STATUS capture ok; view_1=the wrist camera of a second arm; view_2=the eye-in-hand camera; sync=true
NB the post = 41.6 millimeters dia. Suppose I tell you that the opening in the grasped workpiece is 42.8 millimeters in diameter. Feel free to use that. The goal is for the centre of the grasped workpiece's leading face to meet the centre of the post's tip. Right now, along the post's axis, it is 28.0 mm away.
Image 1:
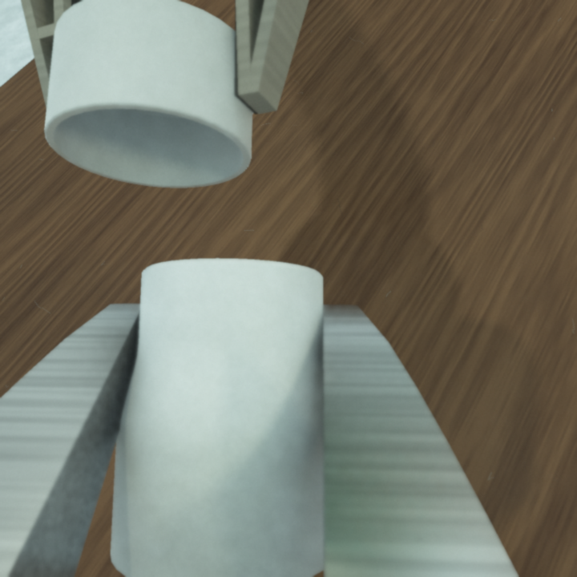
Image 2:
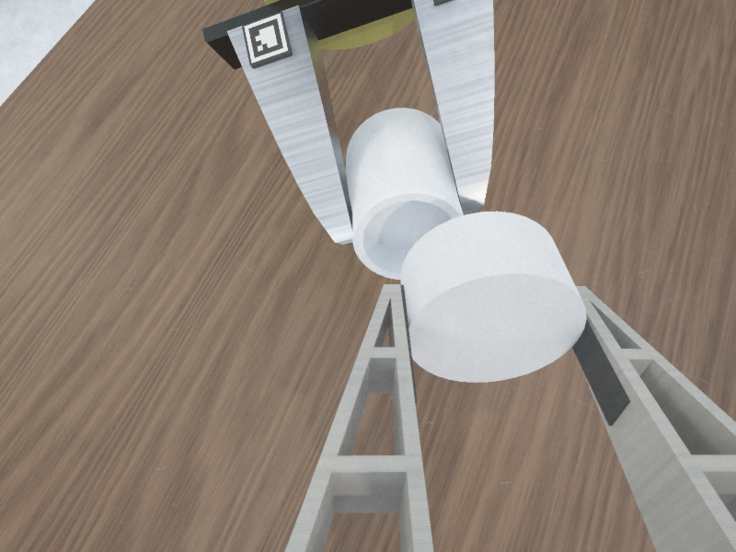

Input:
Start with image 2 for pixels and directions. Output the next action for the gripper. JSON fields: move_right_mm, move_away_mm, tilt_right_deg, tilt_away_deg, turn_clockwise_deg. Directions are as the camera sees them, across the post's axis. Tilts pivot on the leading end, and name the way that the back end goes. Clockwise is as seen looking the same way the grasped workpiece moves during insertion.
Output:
{"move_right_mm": -19.3, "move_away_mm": 4.5, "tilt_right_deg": 1, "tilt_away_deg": -2, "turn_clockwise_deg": 0}
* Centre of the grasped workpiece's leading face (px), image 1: (152, 154)
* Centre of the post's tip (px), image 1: (234, 274)
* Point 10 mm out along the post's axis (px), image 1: (235, 232)
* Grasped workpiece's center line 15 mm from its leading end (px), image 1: (156, 94)
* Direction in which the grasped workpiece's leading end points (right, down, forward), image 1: [-0.02, 0.99, -0.16]
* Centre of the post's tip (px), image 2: (409, 240)
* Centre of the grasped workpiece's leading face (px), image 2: (477, 272)
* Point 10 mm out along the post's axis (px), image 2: (412, 258)
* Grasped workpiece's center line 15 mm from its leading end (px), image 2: (487, 310)
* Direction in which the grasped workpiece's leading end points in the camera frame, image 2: [-0.01, -0.71, 0.71]
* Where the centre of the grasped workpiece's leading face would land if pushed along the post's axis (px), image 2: (461, 218)
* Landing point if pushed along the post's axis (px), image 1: (147, 271)
